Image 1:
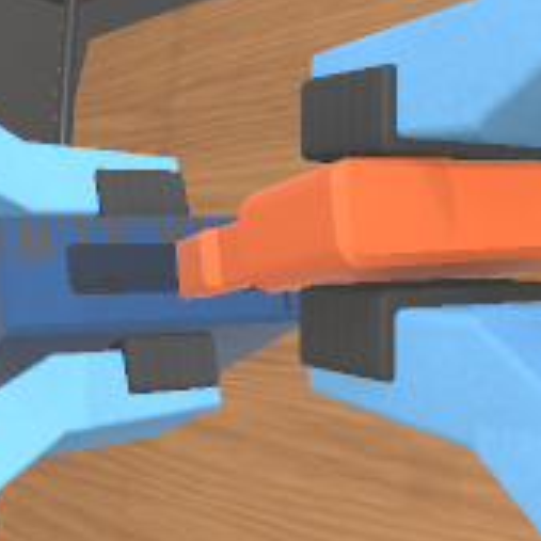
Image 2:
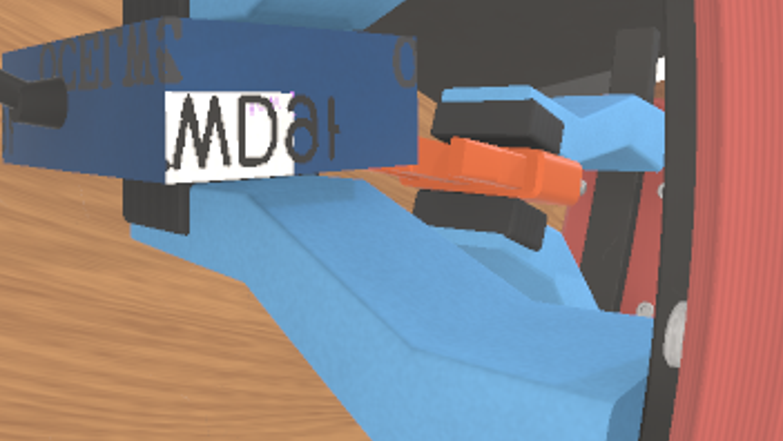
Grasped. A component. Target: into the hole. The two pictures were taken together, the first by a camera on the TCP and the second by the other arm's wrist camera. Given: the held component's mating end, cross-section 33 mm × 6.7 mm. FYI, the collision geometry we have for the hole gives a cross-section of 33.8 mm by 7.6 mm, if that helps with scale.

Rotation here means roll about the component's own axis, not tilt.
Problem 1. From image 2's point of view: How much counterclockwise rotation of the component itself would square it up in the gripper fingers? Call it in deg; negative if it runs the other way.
1.7
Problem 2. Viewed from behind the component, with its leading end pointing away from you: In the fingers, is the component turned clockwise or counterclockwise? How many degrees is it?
Counterclockwise, 1.7 degrees
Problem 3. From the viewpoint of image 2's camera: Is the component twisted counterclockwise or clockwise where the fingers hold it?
Clockwise
